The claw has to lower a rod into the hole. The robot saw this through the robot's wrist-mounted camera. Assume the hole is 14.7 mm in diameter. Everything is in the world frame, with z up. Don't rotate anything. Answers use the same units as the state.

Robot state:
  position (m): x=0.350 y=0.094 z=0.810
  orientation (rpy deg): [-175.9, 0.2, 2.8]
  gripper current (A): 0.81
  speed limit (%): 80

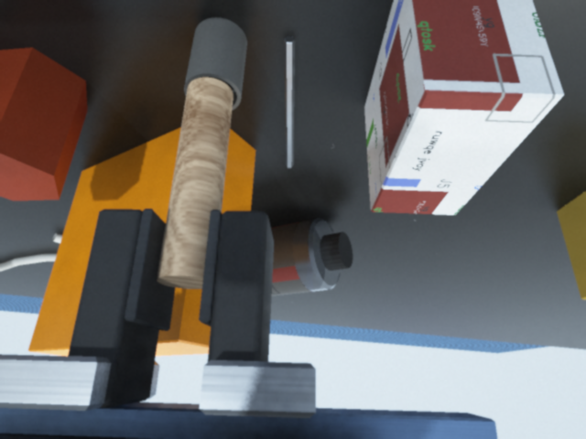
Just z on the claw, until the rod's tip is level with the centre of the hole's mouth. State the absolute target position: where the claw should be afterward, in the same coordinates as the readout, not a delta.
x=0.350 y=0.094 z=0.808
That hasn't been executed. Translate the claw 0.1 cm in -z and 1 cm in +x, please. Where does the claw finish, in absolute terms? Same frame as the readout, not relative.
x=0.360 y=0.094 z=0.809
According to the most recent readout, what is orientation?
[-175.9, 0.2, 2.8]
